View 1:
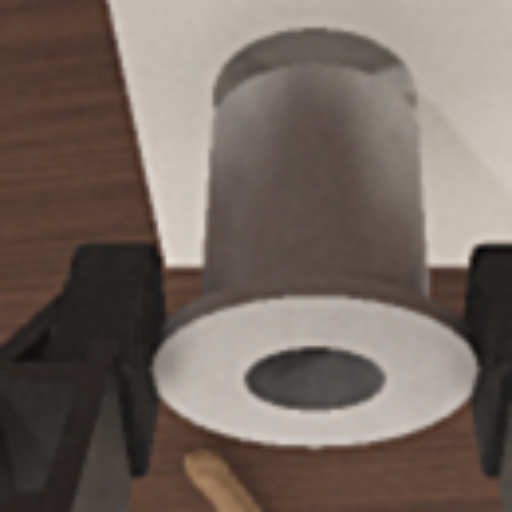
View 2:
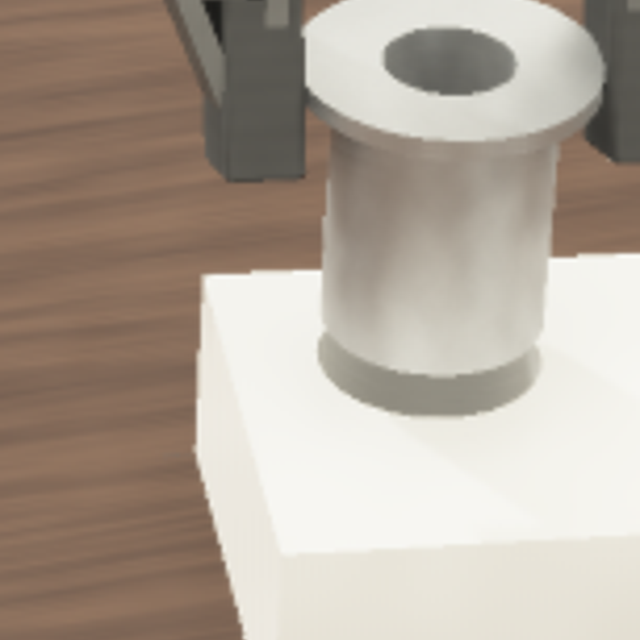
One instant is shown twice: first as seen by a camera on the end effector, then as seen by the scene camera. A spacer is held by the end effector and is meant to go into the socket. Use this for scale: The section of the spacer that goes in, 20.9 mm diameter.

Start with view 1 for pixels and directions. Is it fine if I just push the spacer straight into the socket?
Yes. It's lined up and straight, so guide it straight in.
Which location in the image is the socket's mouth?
(314, 102)
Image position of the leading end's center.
(314, 136)
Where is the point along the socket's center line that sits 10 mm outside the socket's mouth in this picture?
(314, 179)
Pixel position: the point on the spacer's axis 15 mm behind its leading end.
(315, 261)
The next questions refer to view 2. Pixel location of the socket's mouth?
(429, 356)
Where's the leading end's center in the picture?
(431, 314)
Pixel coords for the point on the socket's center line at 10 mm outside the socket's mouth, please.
(435, 266)
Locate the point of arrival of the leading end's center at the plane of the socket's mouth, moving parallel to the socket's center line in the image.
(428, 355)
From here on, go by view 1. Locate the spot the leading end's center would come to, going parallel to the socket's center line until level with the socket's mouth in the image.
(314, 102)
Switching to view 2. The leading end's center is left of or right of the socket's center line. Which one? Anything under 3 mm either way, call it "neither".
neither
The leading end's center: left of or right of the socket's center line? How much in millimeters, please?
0.0 mm
